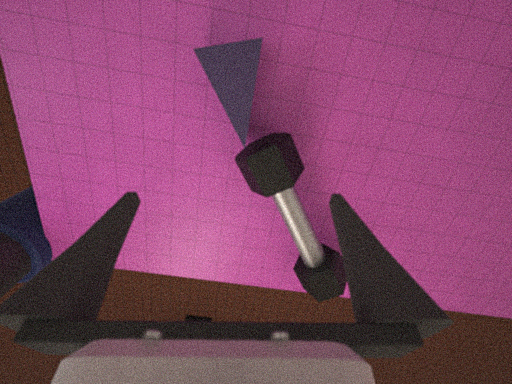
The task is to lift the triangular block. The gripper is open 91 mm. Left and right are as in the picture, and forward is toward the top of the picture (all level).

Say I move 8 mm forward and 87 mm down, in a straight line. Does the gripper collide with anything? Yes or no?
No

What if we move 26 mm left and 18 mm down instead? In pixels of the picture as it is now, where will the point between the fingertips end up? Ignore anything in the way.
(189, 181)

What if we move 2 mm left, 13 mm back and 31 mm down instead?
(236, 192)
